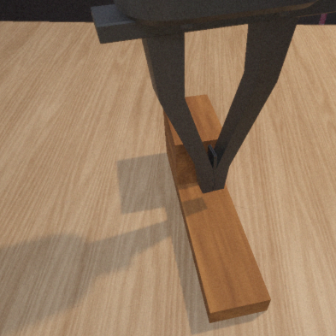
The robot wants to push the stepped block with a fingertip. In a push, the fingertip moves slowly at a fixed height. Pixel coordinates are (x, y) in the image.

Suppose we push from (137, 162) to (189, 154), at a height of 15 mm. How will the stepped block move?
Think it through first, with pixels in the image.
In the image, it goes mostly right.
The center of mass is at (199, 174).
The push's line passes above the center of mass.
Pushing right, above the center of mass, turns it clockwise.
Answer: It slides, and turns clockwise by about 20° (seen from above).
